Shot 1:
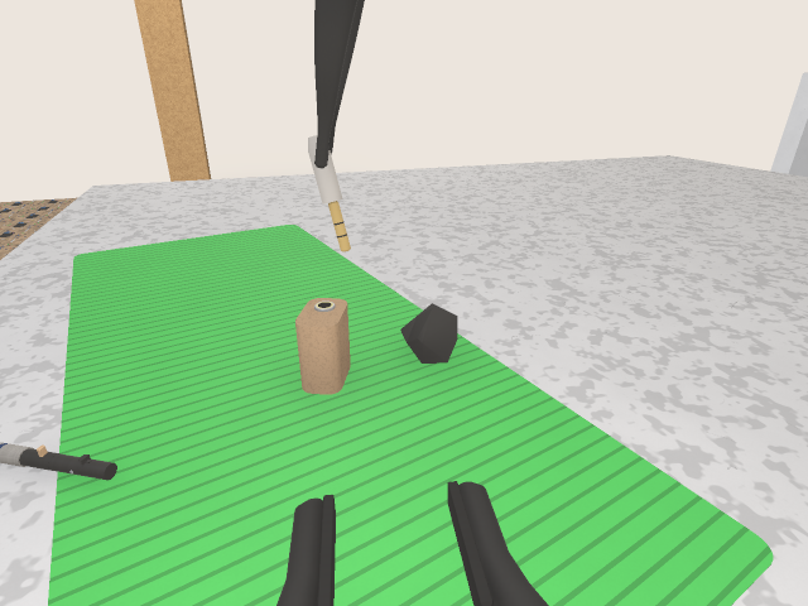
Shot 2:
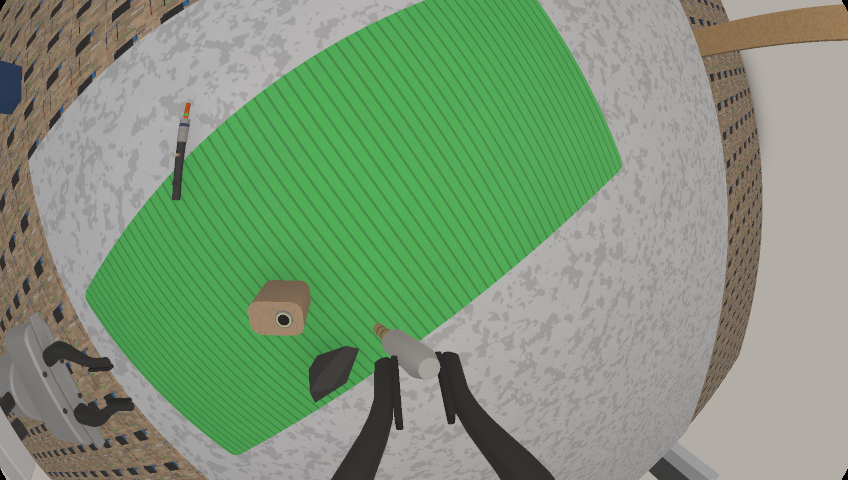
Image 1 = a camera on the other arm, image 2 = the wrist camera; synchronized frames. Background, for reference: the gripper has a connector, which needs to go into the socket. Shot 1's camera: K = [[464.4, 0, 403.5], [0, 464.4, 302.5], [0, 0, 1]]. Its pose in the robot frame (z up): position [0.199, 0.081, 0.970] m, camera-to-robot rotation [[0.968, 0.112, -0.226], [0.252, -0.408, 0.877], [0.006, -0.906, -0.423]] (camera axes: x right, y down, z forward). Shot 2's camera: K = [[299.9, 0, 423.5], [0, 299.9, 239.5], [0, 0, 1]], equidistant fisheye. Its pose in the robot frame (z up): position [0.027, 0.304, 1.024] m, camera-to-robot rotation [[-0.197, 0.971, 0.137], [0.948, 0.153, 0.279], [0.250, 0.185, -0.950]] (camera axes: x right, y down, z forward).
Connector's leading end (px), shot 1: (346, 251)
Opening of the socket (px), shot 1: (324, 305)
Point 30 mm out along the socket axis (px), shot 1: (320, 249)
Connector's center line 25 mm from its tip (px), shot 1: (335, 210)
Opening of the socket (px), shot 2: (283, 320)
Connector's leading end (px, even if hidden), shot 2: (378, 328)
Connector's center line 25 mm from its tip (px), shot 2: (391, 339)
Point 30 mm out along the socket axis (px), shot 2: (272, 347)
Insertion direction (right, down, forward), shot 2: [-0.25, -0.19, 0.95]
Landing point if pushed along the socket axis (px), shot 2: (376, 319)
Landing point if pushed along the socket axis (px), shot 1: (347, 268)

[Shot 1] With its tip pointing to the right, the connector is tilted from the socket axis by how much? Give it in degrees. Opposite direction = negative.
12

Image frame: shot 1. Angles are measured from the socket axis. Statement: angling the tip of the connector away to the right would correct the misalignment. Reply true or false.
false

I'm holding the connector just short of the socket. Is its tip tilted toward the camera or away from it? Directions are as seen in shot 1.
Toward the camera.

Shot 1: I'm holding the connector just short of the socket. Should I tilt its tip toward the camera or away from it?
Away from the camera.

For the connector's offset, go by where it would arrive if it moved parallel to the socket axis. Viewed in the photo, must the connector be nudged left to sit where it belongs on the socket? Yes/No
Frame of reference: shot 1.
Yes

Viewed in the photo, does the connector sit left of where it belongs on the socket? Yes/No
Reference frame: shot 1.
No

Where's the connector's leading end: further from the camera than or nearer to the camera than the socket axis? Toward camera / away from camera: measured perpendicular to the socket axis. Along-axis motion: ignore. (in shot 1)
Further

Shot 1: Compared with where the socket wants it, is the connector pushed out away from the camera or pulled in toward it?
Pushed out

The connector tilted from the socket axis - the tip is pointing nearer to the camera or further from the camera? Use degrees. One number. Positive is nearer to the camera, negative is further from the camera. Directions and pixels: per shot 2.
-16

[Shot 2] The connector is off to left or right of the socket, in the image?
Right

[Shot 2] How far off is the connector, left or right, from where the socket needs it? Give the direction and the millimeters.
52.5 mm right
